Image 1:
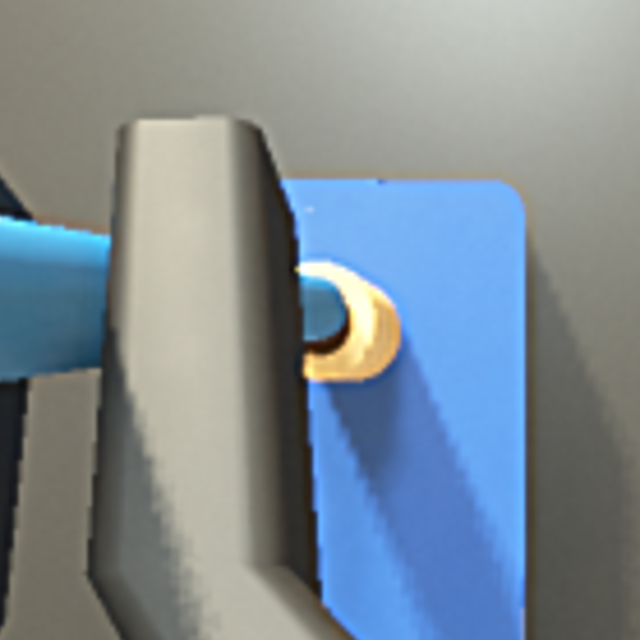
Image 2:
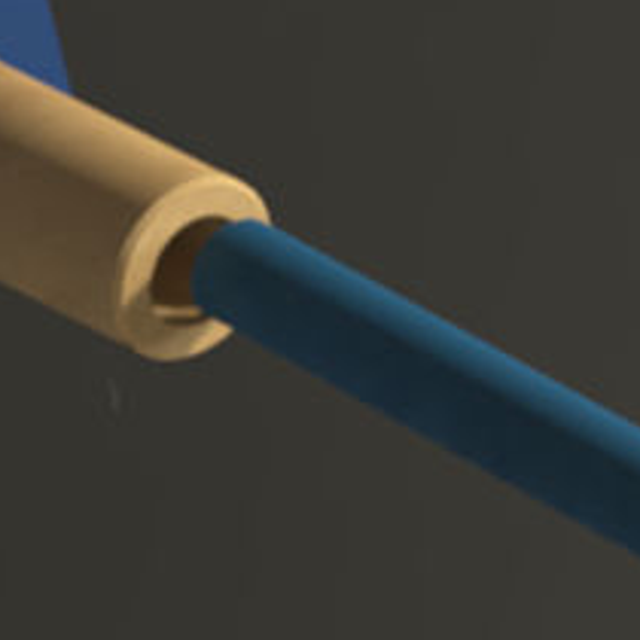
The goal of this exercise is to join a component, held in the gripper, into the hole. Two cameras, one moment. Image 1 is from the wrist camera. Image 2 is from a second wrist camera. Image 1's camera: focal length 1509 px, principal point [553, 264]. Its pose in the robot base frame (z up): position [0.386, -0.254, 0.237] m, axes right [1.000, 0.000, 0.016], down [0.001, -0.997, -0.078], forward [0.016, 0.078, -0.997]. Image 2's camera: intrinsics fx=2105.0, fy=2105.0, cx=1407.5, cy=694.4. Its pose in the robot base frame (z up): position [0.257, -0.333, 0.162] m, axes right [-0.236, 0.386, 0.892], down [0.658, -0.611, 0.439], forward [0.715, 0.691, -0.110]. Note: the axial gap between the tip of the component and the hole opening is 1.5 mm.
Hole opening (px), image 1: [317, 321]
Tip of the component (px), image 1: [315, 307]
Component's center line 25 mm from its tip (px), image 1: [280, 306]
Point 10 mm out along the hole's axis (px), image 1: [305, 317]
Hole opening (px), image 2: [199, 271]
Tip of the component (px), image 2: [235, 268]
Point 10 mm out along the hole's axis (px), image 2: [320, 332]
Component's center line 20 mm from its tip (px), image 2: [469, 398]
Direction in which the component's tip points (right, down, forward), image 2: [-0.87, -0.47, 0.14]
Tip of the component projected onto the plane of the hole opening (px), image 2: [217, 259]
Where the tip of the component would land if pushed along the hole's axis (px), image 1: [317, 307]
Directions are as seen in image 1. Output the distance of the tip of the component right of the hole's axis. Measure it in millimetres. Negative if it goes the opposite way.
-0.1
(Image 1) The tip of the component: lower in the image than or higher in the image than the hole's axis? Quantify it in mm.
1.6 mm higher
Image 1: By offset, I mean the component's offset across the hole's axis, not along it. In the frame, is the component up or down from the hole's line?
It's up from the line in the frame.
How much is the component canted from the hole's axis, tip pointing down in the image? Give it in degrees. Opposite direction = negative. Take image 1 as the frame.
-3
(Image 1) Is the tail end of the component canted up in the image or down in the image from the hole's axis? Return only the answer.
Down
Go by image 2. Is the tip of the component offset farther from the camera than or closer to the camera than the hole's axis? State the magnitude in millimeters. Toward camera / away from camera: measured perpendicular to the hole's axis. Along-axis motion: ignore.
1.0 mm farther
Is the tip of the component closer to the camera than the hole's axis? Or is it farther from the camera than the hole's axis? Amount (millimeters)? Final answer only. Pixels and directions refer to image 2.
1.0 mm farther
